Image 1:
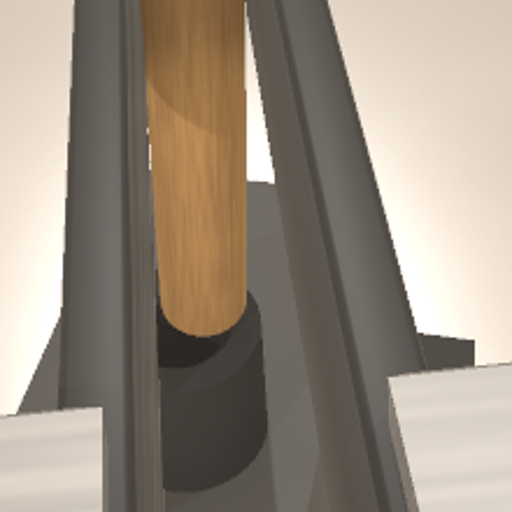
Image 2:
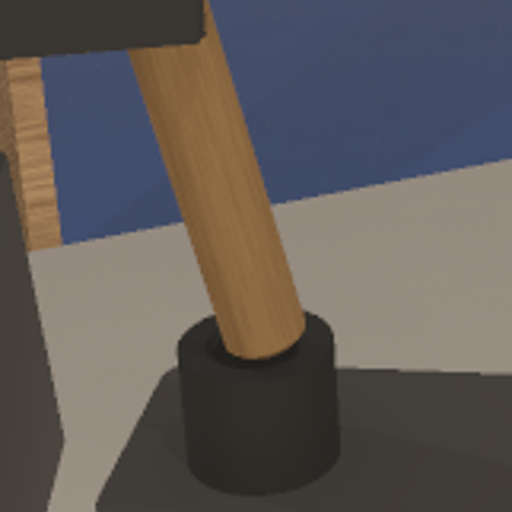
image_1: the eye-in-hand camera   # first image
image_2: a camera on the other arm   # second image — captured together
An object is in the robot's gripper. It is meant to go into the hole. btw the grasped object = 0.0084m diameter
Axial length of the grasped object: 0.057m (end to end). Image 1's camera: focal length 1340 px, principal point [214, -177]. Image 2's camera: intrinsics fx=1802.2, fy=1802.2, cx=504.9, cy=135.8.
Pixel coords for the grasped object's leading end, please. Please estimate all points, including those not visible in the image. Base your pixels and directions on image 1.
[203, 302]

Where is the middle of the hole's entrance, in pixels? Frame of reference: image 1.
[178, 325]

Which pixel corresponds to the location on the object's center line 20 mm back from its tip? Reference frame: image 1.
[198, 169]

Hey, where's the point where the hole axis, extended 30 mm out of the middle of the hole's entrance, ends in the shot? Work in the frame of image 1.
[153, 72]

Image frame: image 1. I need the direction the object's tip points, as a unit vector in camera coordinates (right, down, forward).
[0.02, 0.80, 0.60]

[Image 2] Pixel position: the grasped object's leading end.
[267, 339]

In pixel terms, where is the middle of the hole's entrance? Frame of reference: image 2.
[255, 342]

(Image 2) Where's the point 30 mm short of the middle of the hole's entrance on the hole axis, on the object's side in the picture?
[234, 70]

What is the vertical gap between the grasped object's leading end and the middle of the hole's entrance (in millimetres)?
1.7 mm

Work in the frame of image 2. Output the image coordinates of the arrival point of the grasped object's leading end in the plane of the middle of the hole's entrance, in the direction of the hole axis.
[268, 353]

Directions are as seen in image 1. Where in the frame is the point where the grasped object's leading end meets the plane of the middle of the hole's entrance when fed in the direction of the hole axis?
[204, 314]

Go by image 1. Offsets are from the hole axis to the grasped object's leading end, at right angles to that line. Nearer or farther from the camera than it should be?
farther

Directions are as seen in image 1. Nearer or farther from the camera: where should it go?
nearer

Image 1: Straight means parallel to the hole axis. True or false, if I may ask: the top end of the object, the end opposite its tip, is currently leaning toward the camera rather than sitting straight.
True

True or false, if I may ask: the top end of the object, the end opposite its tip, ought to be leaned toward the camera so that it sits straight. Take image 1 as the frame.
False

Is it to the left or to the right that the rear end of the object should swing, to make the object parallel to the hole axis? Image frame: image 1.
Left

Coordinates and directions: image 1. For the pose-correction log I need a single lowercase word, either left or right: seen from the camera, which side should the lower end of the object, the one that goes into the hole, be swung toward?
right

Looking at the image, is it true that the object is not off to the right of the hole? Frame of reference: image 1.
No

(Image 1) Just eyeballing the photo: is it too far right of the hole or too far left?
It's too far right.
